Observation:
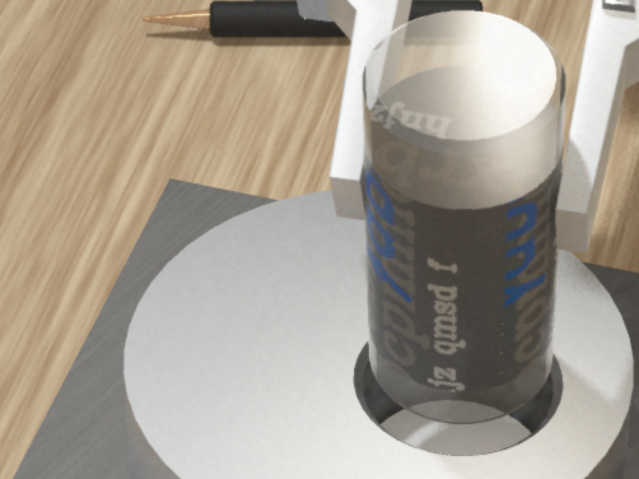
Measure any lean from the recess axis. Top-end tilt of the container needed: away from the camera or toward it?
The top end needs tilting 6° away from the camera.
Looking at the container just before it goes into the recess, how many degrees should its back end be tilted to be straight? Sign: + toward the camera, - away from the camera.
-6°
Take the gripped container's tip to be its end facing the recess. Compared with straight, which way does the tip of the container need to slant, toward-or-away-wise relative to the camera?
Toward the camera
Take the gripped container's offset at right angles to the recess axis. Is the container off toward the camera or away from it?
away
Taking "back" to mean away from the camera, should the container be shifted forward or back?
forward
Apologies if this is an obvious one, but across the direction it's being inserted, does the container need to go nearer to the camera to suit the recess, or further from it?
nearer
